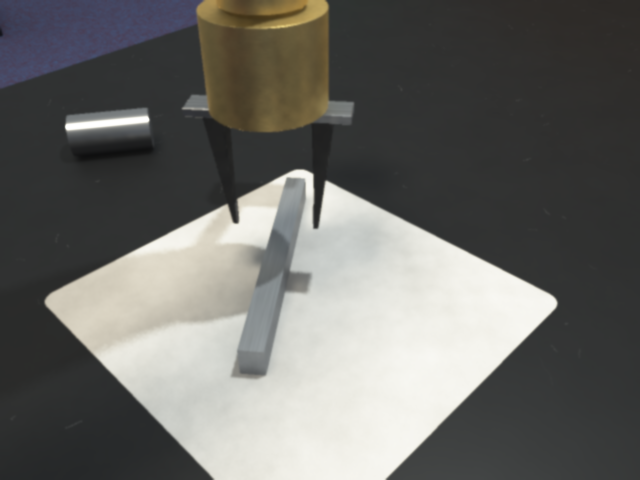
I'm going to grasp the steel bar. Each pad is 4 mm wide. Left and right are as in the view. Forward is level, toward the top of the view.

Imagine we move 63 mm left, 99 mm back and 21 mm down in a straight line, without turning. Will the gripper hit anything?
No
